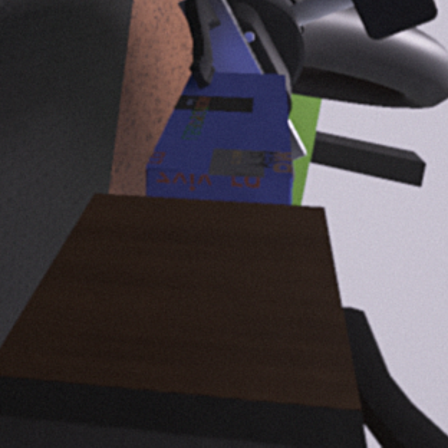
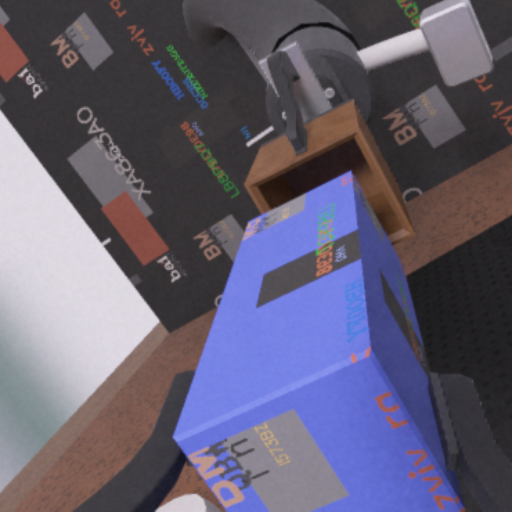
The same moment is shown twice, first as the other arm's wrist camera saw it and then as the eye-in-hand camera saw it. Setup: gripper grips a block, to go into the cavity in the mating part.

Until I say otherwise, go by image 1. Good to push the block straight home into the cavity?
No. Move the block 1 mm to the near side. Then slide it straight in.

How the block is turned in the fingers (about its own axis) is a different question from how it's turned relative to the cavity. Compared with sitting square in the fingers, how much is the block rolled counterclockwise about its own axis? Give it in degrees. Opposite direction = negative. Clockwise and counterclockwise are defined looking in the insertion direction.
29

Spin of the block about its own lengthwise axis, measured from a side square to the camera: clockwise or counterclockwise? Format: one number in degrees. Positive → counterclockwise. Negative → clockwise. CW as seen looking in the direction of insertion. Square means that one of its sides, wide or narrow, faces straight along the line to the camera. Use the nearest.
-8

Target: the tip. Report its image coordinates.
(217, 238)

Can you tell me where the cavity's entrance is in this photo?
(206, 299)

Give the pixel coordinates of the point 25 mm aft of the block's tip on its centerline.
(224, 191)

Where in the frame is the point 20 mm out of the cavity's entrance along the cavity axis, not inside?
(215, 245)

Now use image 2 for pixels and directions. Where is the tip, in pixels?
(326, 242)

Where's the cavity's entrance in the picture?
(330, 210)

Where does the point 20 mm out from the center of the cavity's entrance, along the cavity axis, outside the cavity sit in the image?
(330, 233)

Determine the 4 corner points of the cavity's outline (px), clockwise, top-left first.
(256, 188), (354, 139), (403, 231), (308, 276)

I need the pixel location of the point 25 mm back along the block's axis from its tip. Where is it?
(325, 283)

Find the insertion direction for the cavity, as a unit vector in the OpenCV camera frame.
[0.00, -0.26, 0.96]

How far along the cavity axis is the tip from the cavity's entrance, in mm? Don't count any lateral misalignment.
25 mm

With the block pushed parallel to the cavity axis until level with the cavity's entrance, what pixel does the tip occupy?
(327, 211)

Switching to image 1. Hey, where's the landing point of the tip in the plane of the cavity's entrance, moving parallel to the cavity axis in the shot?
(206, 305)
